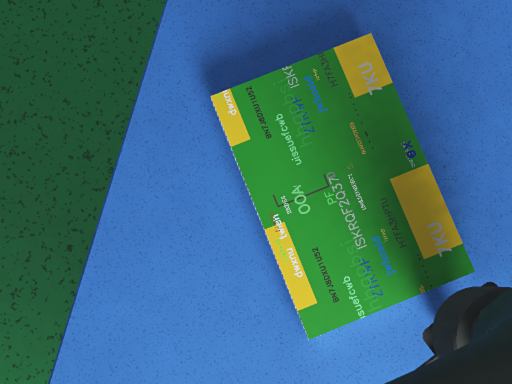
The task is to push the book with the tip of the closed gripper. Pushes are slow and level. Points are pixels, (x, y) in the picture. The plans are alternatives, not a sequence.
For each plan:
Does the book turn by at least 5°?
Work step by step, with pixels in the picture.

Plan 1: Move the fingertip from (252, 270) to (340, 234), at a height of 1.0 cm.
Center of mass: (339, 184)
Looking along the push, its line passes 3.7 cm right of the center of mass.
Pushing on the right turns it counterclockwise.
Answer: Yes.

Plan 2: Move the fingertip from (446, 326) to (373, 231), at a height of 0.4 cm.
Center of mass: (339, 184)
Looking along the push, its line passes 0.1 cm right of the center of mass.
That leaves almost no lever to turn it.
Answer: No.
